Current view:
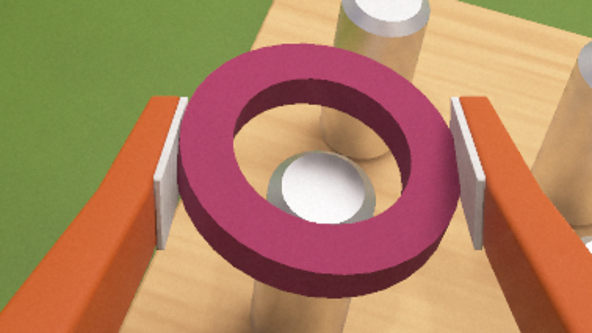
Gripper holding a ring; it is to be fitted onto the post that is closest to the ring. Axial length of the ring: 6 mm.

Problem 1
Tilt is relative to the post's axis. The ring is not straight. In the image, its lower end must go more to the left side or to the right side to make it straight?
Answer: right
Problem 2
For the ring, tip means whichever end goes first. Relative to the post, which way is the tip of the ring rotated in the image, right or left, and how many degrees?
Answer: Left, 4 degrees
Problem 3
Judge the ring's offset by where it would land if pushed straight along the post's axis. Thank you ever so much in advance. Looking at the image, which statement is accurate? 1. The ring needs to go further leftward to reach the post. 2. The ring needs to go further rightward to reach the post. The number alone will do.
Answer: 2
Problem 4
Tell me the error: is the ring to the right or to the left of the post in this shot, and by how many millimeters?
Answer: To the left, 1.6 millimeters
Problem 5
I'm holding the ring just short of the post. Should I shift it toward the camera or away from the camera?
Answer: I should shift it away from the camera.
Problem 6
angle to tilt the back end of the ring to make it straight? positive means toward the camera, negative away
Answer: +3°
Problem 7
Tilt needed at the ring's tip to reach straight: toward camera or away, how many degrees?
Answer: Away, 3°
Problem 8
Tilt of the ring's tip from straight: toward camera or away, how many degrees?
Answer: Toward, 3°
